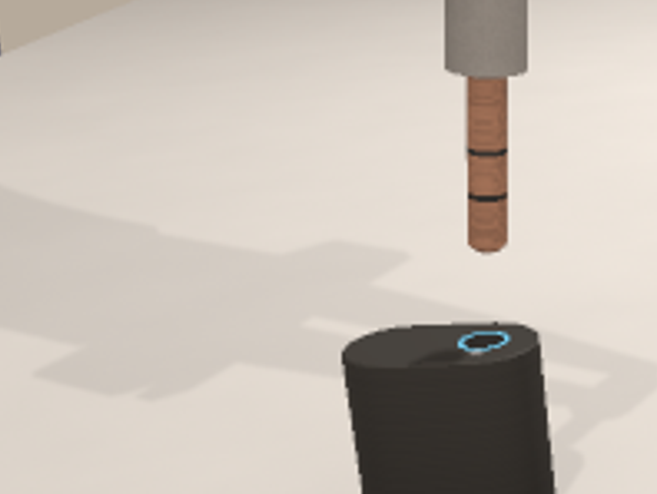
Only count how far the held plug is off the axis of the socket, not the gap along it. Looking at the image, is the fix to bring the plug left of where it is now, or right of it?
The fix is to bring it left.
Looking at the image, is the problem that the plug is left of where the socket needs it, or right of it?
It's right of it.
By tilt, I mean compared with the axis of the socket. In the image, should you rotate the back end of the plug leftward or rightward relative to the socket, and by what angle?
Leftward, 6°
